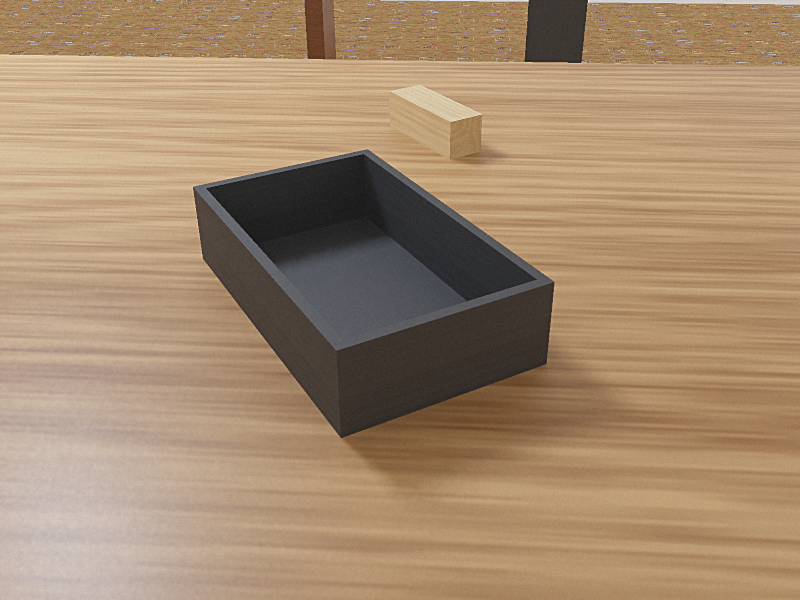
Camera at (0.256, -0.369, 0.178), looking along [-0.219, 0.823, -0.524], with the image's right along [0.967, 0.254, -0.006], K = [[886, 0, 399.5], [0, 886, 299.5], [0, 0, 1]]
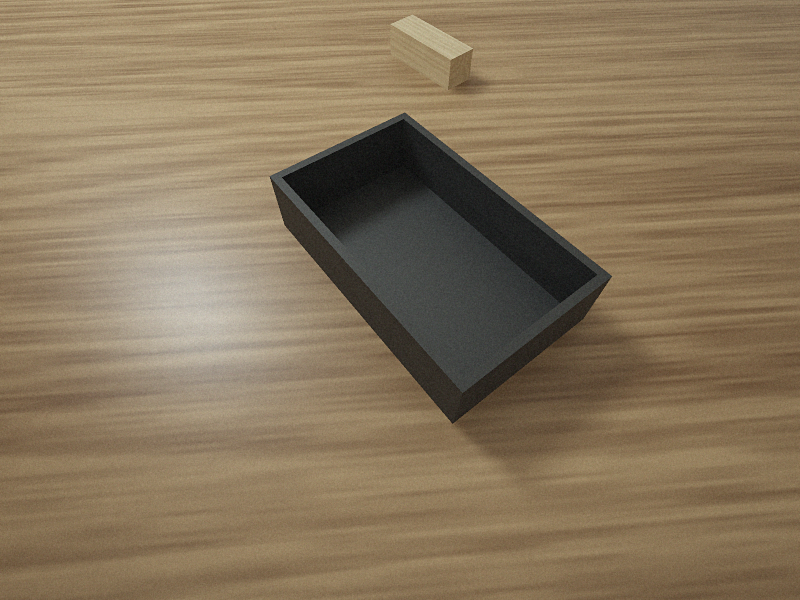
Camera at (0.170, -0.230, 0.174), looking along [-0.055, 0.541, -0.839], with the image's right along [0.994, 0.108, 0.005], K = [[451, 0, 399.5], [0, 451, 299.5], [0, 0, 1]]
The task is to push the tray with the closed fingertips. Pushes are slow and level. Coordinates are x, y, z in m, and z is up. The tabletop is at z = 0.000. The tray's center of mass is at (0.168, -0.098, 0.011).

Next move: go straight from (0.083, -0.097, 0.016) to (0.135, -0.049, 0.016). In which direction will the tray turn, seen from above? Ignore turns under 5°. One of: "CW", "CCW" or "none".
CW
